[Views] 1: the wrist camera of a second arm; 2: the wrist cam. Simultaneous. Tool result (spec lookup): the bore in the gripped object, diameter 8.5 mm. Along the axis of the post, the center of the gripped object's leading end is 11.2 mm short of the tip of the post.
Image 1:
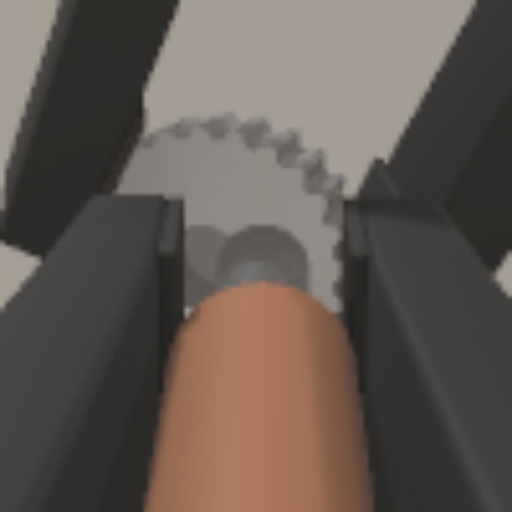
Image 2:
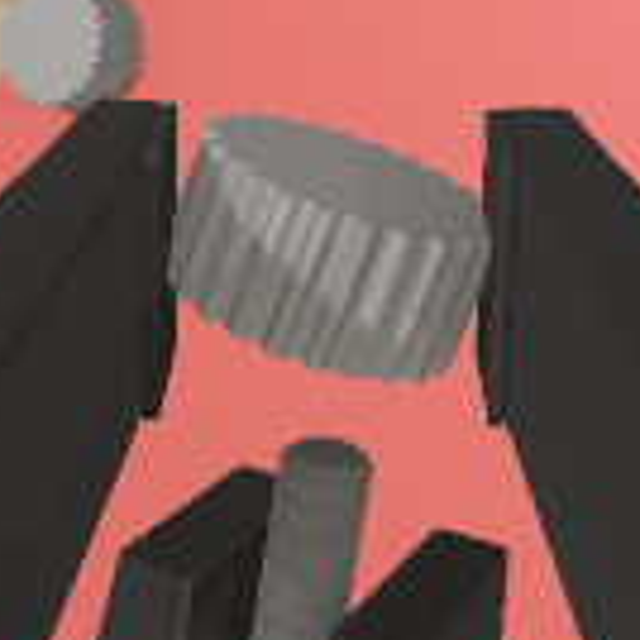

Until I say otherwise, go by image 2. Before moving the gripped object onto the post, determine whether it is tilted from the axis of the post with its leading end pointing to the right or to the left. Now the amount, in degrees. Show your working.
Leading end at (305, 308)
10 mm back along its center line: (344, 208)
If it were straight, that would be at (321, 204)
The difference has a component of 23.4 px to the right
At about 11.55 px/mm, that's 23.4 / 11.55 = 2.0 mm
Its rear end leans asin(2.0 / 10) = 12° that way, so its leading end points to the left
Final answer: left, 12°

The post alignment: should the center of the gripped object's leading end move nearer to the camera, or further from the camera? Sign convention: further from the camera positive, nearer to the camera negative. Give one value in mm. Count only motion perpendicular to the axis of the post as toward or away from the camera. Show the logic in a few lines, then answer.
Image 2: leading end at (305, 308), post at (328, 452)
Image 1: leading end at (201, 267), post at (262, 265)
Let g be the gap along the axis, d the offset away from image 2's camera, and s the offset to the right in image 2
s ≈ -4.0 mm
In image 2 it looks 12.6 mm out along the axis: 0.9 g + 0.44 d + 0.01 s = 12.6
In image 1 it looks -0.3 mm out along the axis: 0.3 g - 0.89 d - 0.35 s = -0.3
Solving: g = 11.3 mm, d = 5.7 mm
Final answer: -5.7

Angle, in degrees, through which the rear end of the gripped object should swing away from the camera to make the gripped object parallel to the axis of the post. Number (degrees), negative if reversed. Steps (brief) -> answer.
If it were straight, the gripped object would be seen about 68° from end-on
It's seen about 70° from end-on
Its rear end leans 70 - 68 = 2° further from the camera, so its leading end points nearer to the camera
Final answer: -2
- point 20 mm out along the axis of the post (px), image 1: (263, 205)
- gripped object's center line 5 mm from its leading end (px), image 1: (212, 257)
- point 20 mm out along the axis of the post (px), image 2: (362, 244)
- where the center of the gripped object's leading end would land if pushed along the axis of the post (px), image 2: (288, 419)
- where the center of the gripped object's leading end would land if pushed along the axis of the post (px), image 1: (197, 305)

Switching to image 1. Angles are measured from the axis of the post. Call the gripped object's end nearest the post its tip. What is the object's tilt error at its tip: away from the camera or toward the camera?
The tip is off by 5° toward the camera.

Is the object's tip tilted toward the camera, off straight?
Yes.
